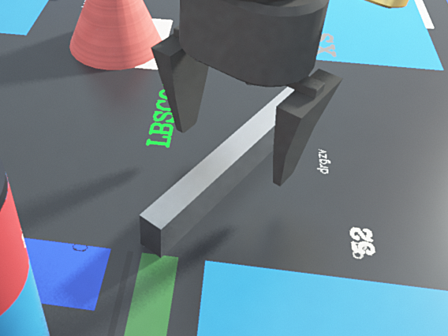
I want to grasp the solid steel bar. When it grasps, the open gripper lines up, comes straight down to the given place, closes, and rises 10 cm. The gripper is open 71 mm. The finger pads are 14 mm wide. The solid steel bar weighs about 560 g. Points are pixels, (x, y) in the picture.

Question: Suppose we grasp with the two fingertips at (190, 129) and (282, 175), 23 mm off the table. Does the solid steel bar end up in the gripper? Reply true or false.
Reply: true
